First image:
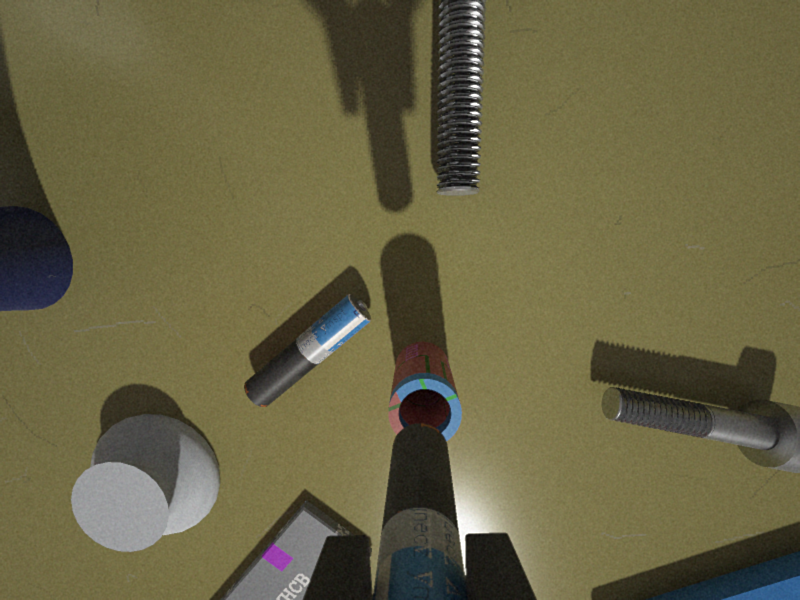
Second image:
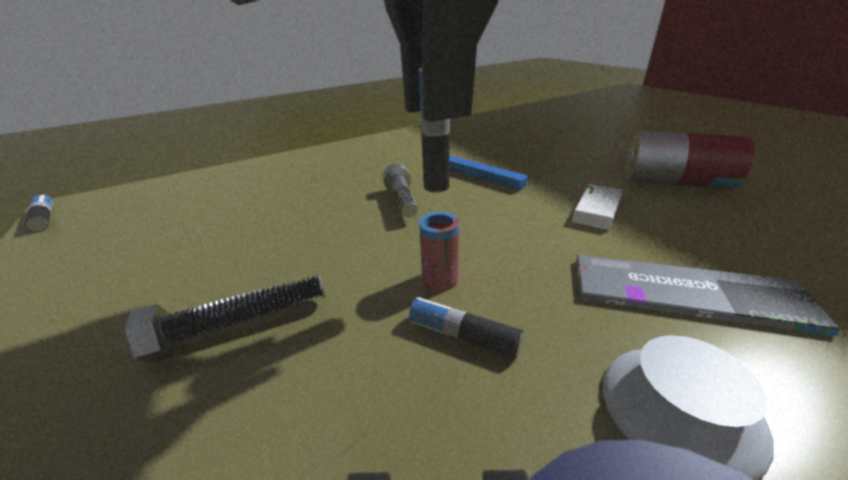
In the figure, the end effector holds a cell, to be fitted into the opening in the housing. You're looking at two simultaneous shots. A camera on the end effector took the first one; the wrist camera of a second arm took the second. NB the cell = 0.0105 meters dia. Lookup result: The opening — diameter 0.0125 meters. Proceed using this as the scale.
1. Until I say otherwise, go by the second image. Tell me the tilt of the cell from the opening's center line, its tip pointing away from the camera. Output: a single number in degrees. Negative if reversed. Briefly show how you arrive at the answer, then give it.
If it were straight, the cell would be seen about 65° from end-on
It's seen about 64° from end-on
Its rear end leans 65 - 64 = 1° toward the camera, so its tip points away from the camera
=> 1

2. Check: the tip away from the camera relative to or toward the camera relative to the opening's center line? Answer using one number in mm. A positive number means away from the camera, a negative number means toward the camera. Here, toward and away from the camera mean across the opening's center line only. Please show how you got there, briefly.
The second image: tip at (436, 187), opening at (438, 221)
The first image: tip at (420, 447), opening at (424, 413)
Let g be the gap along the axis, d the offset away from the second image's camera, and s the offset to the right in the second image
s ≈ -0.7 mm
In the second image it looks 13.7 mm out along the axis: 0.86 g + 0.5 d = 13.7
In the first image it looks -1.2 mm across the axis (right is positive): 0.88 d - 0.47 s = -1.2
Solving: g = 16.9 mm, d = -1.7 mm
=> -1.7

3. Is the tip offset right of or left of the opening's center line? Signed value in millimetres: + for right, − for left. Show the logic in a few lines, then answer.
Tip at (436, 187), opening at (438, 221)
Gap along the axis ≈ 16.9 mm
Pushed straight in, it lands at (437, 223)
Its miss has a component of 1.6 px left
Scale that way ≈ 2.33 px/mm
Offset = 1.6 / 2.33 = 0.7 mm
=> -0.7

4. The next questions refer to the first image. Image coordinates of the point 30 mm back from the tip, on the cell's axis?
(420, 597)

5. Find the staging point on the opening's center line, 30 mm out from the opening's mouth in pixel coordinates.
(429, 502)

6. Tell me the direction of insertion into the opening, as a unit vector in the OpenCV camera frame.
[0.04, -0.16, 0.99]

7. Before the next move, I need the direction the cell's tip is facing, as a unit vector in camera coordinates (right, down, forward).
[0.06, -0.16, 0.98]

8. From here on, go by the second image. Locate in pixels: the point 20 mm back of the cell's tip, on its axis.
(435, 138)

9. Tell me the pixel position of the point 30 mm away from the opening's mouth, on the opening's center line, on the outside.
(437, 154)

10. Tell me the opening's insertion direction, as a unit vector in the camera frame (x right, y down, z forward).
[0.05, 0.84, 0.55]

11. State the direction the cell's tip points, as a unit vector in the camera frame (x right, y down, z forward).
[0.04, 0.83, 0.55]

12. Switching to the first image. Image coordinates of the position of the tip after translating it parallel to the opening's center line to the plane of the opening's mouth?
(419, 408)
